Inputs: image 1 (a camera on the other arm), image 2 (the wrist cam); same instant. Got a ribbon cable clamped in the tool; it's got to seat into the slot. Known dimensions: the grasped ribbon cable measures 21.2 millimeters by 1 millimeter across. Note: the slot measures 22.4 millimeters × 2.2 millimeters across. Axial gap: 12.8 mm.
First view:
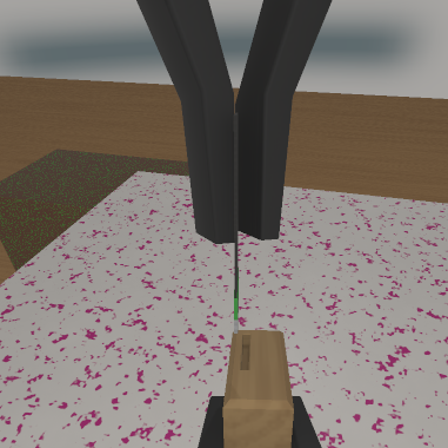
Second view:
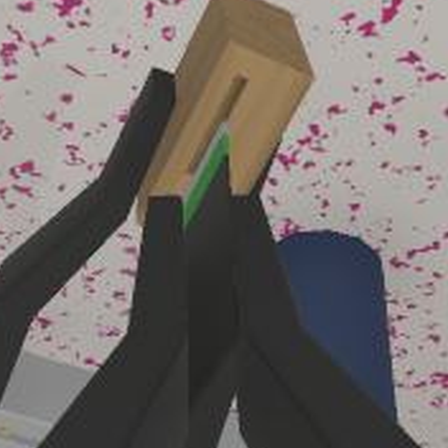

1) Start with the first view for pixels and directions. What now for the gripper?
Swing the ribbon cable's tail end 3.9° farther from the camera, pivoting on its leading end. Move the ribbon cable 2.7 mm right and 2.4 mm farther from the camera. Then push it straight in.

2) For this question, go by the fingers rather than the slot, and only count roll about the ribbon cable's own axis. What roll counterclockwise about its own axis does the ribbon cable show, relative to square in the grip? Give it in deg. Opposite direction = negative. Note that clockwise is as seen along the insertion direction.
-22.5
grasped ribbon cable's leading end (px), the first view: (236, 314)
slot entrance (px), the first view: (245, 350)
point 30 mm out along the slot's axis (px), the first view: (246, 251)
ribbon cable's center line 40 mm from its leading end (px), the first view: (236, 157)
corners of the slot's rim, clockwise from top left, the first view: (243, 334), (250, 334), (248, 369), (240, 369)
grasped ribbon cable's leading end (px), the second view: (199, 169)
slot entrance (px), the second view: (216, 128)
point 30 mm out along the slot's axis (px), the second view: (225, 219)
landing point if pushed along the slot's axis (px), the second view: (197, 134)
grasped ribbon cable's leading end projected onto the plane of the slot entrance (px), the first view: (236, 354)

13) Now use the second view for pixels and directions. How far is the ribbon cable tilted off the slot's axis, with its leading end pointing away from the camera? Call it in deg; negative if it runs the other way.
-3.5

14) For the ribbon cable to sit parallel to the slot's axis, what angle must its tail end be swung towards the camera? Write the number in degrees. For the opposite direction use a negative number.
3.5
